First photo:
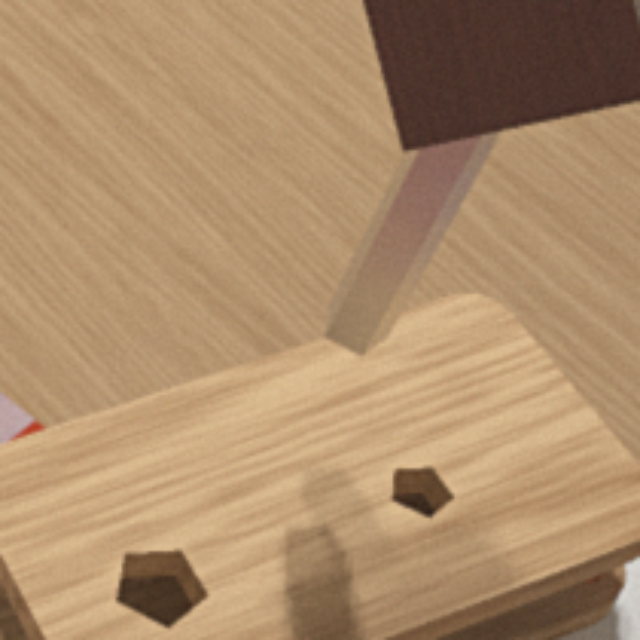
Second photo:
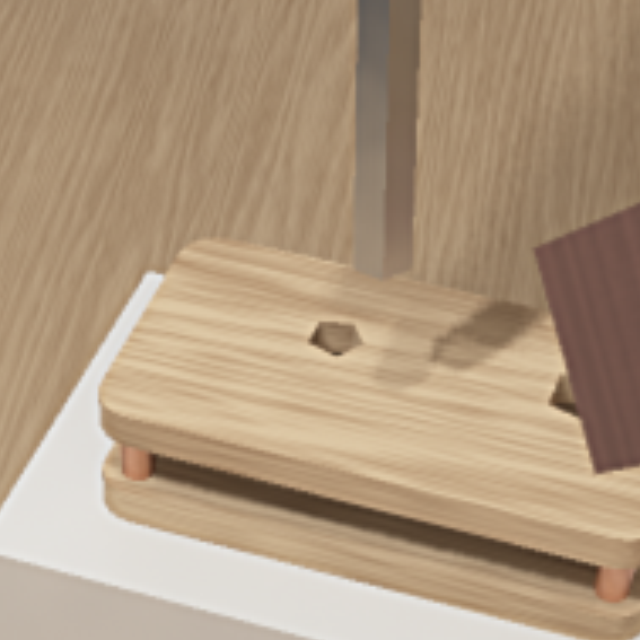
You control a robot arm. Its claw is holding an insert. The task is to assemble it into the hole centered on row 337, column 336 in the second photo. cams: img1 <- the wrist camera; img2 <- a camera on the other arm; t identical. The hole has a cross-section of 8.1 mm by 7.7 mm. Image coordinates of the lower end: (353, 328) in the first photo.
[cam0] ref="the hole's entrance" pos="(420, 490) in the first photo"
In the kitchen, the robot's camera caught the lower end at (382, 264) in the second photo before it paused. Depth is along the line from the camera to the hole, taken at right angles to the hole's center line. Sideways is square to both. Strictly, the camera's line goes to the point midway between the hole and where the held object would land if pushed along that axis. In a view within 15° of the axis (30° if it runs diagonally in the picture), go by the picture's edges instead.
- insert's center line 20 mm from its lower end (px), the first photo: (412, 218)
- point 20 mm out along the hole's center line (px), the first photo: (461, 390)
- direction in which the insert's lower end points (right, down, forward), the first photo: [-0.12, 0.60, 0.79]
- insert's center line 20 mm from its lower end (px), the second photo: (385, 128)
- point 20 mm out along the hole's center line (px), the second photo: (342, 224)
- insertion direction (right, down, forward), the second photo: [0.02, 0.68, 0.74]
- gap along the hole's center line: 23 mm
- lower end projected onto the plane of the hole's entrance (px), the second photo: (373, 397)
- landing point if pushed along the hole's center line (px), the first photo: (315, 448)

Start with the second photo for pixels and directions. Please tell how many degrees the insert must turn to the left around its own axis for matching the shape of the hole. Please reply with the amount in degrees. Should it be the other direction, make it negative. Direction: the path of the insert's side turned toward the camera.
0

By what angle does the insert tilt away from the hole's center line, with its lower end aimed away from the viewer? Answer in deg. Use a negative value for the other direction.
-6

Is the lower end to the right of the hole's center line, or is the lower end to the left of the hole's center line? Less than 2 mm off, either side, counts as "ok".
right

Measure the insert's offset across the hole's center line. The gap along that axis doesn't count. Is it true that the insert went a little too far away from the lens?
No

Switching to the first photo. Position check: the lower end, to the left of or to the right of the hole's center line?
left

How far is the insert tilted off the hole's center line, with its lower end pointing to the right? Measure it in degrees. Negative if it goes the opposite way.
-7

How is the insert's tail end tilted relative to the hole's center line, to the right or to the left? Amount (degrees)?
7 deg right
